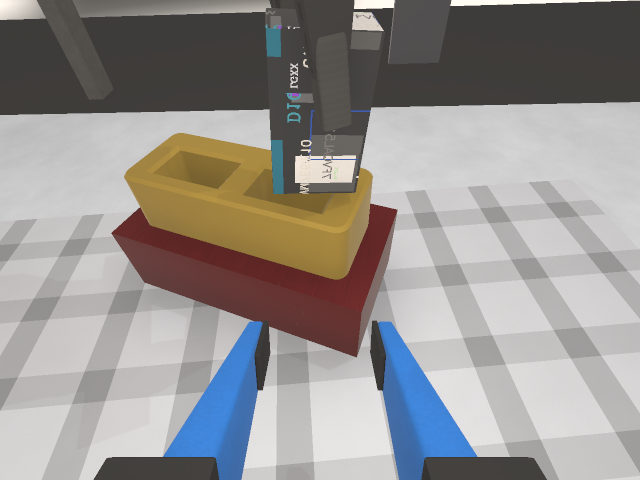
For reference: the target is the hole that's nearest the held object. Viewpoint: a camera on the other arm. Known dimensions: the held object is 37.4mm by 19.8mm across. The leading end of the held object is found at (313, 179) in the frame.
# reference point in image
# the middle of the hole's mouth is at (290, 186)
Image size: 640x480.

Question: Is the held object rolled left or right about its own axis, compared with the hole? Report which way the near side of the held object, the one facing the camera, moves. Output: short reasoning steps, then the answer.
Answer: Across its tip, its midline runs from (273, 180) to (352, 179)
Matched to the hole, that would run from (277, 169) to (350, 191)
So it's rolled about 27° right
Final answer: Right
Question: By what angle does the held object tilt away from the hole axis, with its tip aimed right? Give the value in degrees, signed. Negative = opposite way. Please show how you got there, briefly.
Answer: Tip at (313, 179)
20 mm back along its center line: (315, 142)
If it were straight, that would be at (310, 142)
The difference has a component of 4.3 px right
At about 2.33 px/mm, that's 4.3 / 2.33 = 1.8 mm
Its back end leans asin(1.8 / 20) = 5° that way, so its tip points left
Final answer: -5
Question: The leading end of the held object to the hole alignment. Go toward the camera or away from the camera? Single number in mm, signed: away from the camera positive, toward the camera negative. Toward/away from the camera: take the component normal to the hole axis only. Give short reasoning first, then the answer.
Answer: Tip at (313, 179), hole at (290, 186)
Gap along the axis ≈ 7.2 mm
Pushed straight in, it lands at (313, 191)
Its miss has a component of 7.5 px toward the camera
Scale that way ≈ 1.27 px/mm
Offset = 7.5 / 1.27 = 5.9 mm
Final answer: 5.9
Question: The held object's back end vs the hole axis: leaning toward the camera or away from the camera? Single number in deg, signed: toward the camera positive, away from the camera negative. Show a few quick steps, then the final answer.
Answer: If it were straight, the held object would be seen about 53° from end-on
It's seen about 52° from end-on
Its back end leans 53 - 52 = 1° toward the camera, so its tip points away from the camera
Final answer: 1
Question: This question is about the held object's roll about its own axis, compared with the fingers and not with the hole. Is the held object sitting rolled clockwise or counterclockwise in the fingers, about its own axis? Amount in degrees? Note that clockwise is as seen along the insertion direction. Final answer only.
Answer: 14° clockwise
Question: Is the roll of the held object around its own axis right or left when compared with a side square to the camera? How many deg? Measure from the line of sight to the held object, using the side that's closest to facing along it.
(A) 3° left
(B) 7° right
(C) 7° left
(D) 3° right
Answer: B
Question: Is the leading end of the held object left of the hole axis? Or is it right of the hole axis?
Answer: Right
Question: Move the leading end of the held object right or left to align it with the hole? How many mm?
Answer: 11.2 mm left
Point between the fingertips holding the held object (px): (318, 106)
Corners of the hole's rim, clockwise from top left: (264, 165), (337, 180), (320, 210), (241, 191)
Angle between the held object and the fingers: 11°
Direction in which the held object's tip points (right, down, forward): [-0.07, 0.67, 0.74]
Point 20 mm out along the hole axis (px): (286, 151)
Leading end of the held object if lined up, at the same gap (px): (288, 174)
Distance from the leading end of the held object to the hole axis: 12.7 mm
